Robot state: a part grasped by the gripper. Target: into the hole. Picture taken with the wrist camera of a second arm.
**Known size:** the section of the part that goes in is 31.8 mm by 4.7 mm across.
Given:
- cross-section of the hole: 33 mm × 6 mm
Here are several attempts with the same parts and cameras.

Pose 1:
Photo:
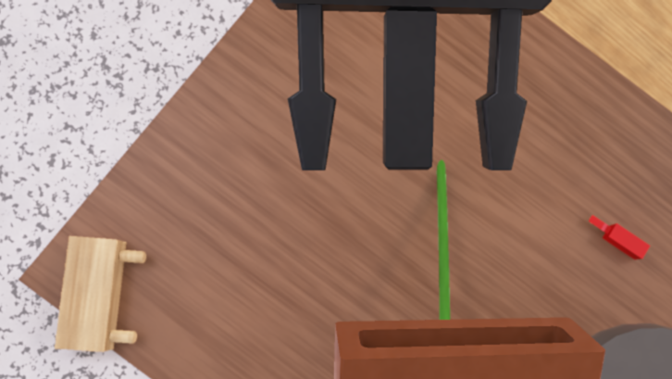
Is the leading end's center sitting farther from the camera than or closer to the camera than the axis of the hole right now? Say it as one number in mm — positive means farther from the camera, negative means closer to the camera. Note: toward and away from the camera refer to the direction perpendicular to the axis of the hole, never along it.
-1.6
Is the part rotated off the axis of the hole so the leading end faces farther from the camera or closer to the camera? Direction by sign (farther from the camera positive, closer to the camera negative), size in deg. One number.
-1
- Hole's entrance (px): [467, 336]

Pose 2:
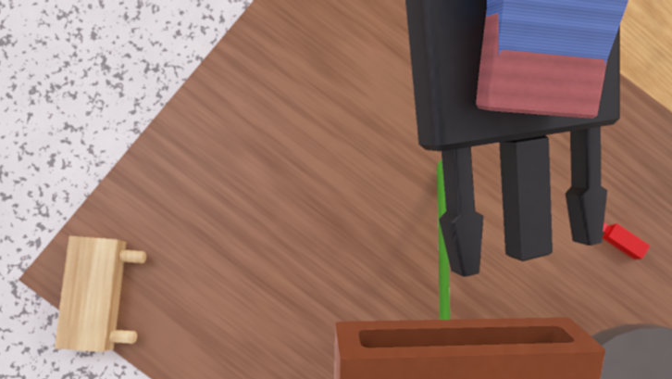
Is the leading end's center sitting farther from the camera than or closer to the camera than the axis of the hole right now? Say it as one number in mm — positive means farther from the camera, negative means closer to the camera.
+16.5
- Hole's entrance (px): [467, 336]

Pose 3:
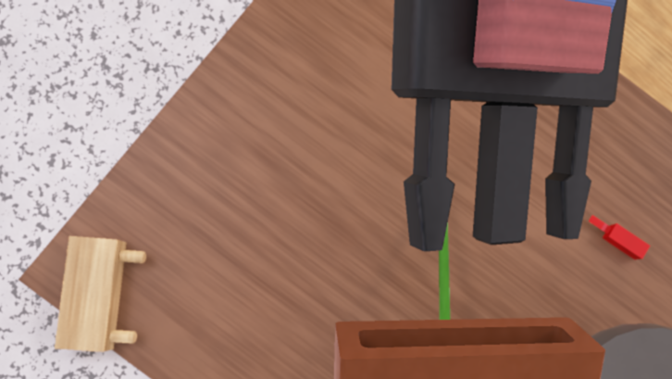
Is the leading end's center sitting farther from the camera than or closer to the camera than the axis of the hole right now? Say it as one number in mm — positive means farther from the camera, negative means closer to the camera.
+4.5
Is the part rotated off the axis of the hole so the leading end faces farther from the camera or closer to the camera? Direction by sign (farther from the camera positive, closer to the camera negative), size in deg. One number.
-3
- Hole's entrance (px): [467, 336]

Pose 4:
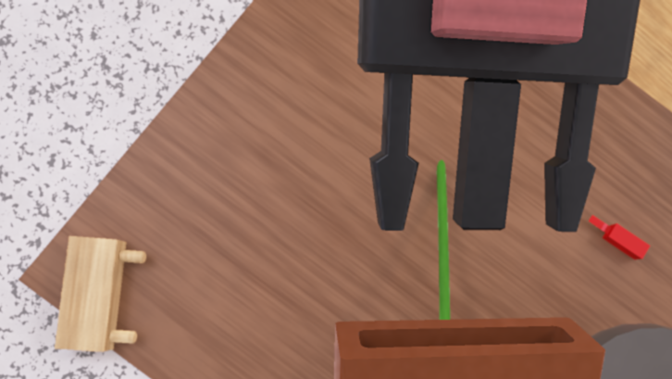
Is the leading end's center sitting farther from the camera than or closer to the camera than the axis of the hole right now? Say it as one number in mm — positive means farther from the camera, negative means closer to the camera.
0.0
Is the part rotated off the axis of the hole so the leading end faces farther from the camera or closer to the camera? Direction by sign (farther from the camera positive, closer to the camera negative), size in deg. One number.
0
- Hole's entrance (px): [467, 336]

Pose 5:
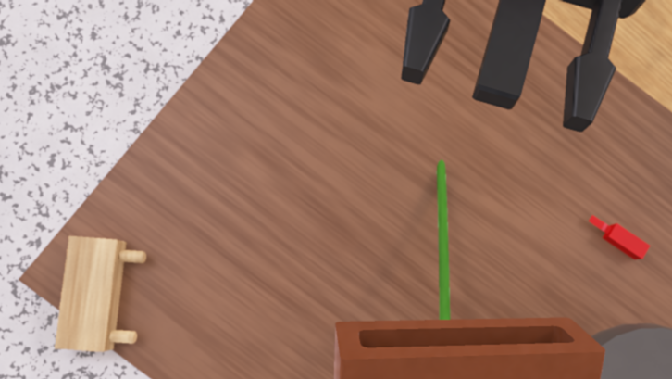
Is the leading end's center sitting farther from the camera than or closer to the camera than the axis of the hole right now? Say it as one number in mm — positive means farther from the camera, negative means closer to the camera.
+7.8
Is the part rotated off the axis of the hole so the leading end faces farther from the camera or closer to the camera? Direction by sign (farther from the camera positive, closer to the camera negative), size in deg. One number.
-27
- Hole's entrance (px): [467, 336]

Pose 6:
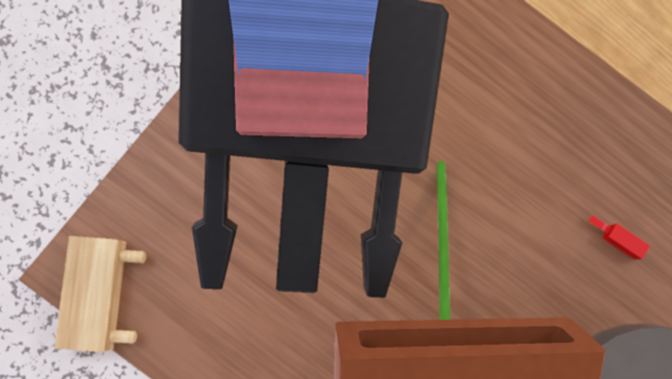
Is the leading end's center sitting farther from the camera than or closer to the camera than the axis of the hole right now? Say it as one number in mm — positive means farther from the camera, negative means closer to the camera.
+5.4
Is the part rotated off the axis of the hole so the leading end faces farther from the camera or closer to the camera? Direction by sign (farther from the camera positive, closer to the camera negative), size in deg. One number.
-1
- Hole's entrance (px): [467, 336]

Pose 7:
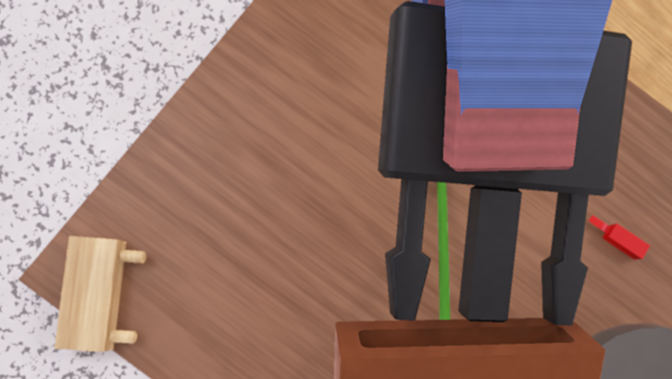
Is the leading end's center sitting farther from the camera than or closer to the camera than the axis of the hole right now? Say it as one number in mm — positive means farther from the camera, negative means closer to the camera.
+2.5
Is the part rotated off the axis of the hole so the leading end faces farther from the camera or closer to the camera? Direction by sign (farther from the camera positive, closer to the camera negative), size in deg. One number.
-10
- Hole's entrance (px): [467, 336]
